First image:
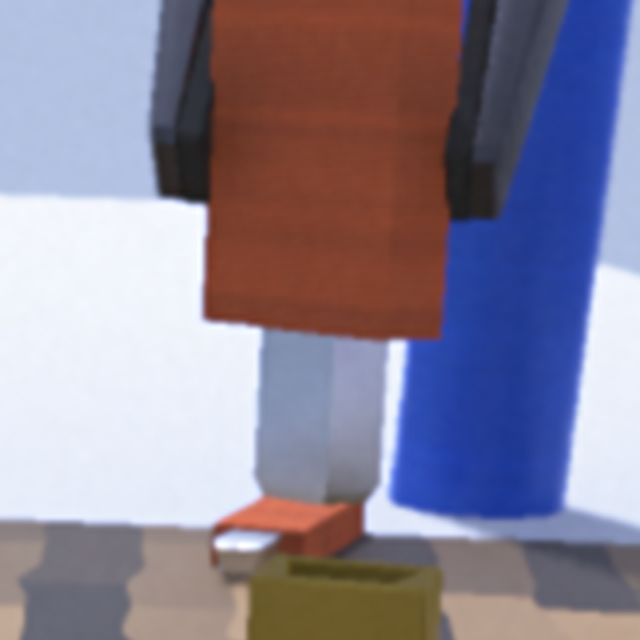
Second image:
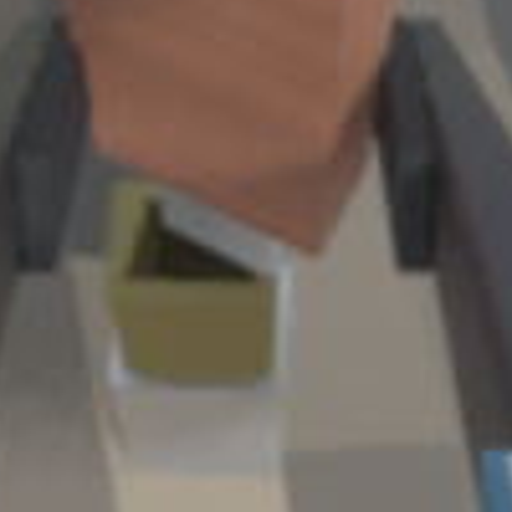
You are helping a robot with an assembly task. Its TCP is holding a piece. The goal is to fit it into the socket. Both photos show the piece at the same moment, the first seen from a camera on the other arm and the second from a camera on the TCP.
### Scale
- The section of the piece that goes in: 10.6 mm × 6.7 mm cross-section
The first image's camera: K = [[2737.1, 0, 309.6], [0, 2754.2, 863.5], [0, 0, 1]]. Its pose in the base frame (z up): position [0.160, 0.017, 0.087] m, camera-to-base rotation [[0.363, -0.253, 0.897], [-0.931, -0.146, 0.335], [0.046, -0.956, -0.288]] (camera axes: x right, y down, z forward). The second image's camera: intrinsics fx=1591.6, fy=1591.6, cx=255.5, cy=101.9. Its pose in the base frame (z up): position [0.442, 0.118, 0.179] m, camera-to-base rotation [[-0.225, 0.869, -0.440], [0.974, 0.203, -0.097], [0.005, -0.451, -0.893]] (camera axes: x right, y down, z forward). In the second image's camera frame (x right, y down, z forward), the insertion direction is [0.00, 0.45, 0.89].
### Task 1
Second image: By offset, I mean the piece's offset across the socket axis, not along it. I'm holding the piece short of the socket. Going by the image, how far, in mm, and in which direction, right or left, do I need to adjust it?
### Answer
3.8 mm, left
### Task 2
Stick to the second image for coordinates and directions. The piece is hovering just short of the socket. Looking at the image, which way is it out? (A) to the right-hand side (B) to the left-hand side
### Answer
A
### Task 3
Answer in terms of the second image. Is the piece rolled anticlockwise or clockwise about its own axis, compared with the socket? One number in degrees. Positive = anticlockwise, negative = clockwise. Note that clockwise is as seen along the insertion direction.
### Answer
-26
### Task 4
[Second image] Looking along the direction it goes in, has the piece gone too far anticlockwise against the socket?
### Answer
No
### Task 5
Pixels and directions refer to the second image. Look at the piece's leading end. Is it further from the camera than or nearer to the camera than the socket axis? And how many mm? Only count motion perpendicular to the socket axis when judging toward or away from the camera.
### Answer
1.3 mm nearer
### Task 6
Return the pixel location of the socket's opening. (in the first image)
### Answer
(347, 571)
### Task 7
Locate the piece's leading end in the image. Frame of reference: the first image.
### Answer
(310, 499)
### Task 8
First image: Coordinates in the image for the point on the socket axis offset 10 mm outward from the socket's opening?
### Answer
(353, 459)
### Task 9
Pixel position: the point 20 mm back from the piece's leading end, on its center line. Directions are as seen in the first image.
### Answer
(322, 271)
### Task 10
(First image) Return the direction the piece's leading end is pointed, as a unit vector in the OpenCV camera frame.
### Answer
[-0.05, 0.96, 0.26]
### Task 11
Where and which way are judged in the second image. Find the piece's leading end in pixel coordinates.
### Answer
(235, 225)
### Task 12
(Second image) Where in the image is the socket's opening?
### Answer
(194, 239)
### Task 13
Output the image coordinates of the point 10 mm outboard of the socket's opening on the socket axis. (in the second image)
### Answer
(190, 196)
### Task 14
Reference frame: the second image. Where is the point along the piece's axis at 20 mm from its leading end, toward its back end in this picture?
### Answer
(232, 135)
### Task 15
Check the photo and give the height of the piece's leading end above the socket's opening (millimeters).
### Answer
6.0
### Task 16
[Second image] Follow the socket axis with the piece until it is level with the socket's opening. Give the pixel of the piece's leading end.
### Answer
(235, 250)
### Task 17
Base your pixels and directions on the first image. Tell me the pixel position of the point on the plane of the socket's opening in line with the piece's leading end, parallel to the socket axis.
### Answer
(307, 565)
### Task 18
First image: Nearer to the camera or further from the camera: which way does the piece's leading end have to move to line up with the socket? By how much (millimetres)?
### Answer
1.6 mm nearer
